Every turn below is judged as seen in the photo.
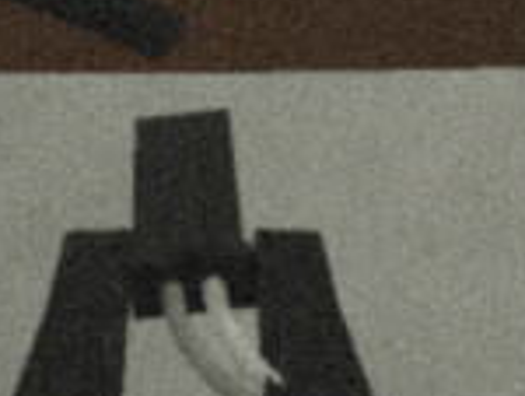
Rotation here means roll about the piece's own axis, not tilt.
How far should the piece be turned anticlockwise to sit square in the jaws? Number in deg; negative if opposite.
-6
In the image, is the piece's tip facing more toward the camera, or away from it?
away
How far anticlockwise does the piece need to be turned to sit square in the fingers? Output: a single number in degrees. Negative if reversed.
-6
